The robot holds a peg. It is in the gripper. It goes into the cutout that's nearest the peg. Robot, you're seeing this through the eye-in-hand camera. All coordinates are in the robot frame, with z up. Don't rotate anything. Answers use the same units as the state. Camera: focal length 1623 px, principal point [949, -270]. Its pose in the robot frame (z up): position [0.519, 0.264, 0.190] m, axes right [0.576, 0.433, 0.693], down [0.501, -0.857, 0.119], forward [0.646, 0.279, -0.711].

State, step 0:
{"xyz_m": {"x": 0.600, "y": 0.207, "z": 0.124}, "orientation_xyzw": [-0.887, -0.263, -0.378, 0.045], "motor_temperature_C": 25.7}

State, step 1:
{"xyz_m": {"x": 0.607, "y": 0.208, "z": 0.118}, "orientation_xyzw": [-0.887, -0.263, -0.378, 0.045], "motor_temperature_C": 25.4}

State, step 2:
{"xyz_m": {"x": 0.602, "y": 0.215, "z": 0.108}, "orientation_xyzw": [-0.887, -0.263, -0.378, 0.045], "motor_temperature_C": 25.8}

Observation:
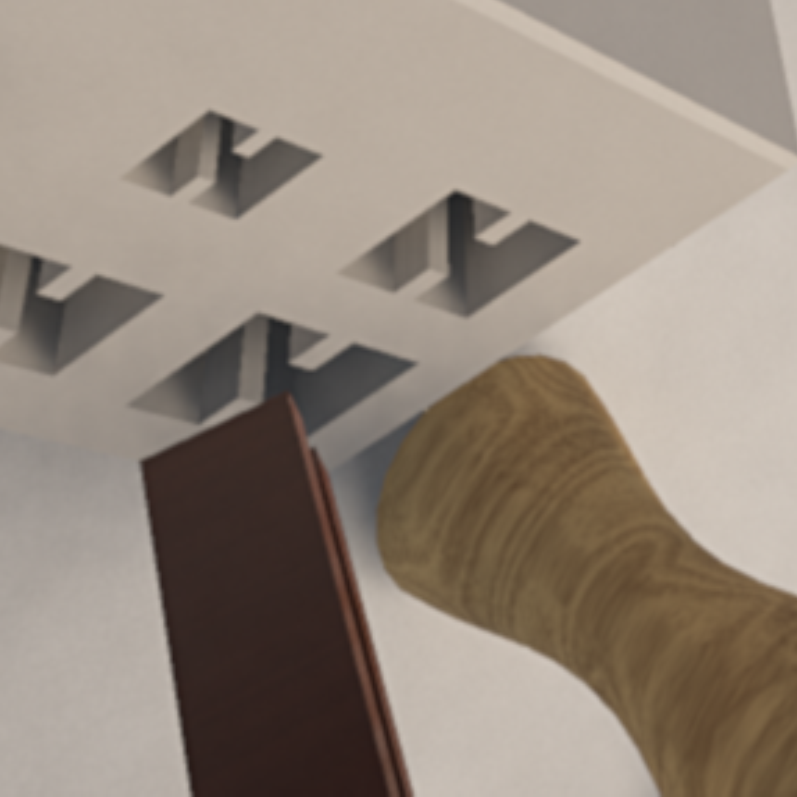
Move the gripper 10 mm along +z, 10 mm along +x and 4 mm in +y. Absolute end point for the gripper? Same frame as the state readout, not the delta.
{"x": 0.612, "y": 0.219, "z": 0.118}

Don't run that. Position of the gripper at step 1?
{"x": 0.607, "y": 0.208, "z": 0.118}

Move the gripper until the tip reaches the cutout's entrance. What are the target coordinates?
{"x": 0.602, "y": 0.231, "z": 0.082}
